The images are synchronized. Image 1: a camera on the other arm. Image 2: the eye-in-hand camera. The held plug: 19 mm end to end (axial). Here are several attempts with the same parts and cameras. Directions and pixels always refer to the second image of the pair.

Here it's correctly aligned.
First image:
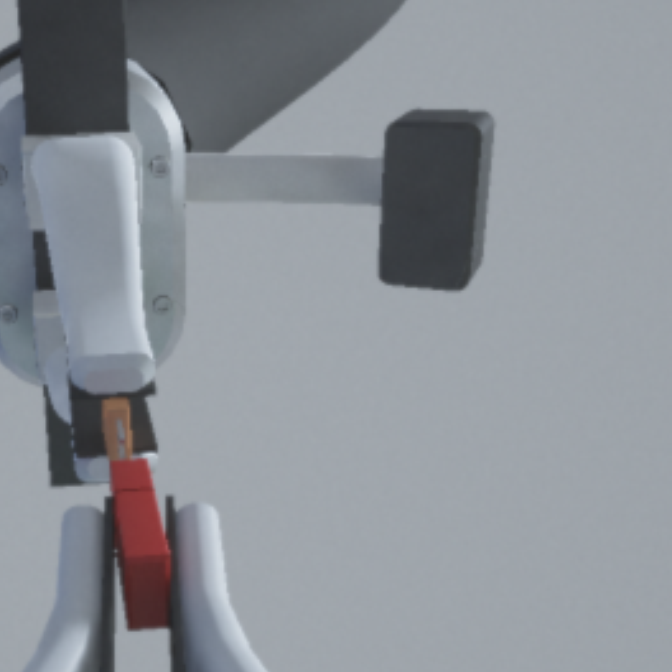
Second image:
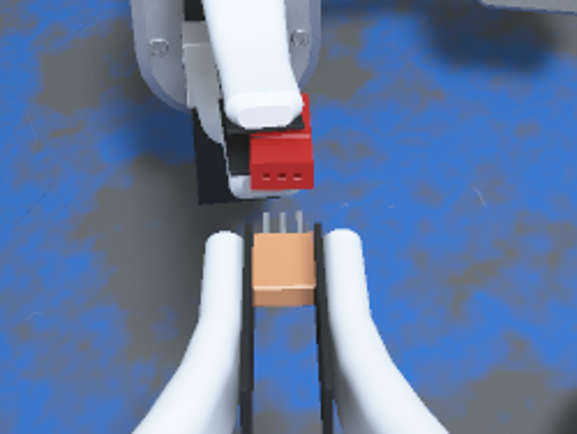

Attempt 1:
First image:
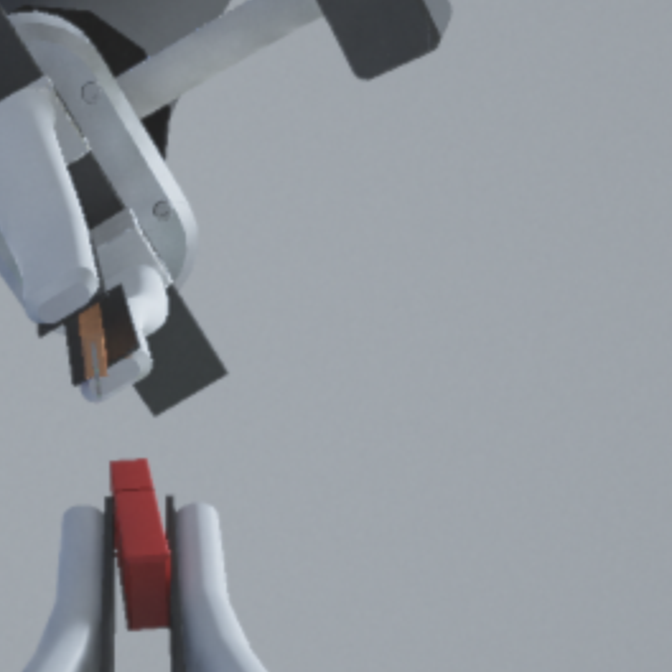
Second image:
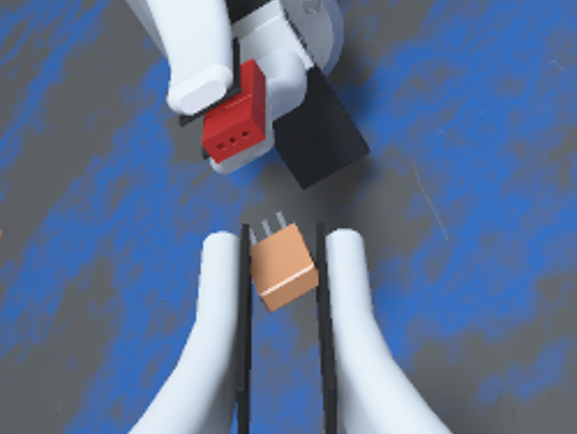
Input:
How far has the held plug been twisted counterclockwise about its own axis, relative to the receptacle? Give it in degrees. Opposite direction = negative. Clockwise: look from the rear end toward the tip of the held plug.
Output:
-3.7
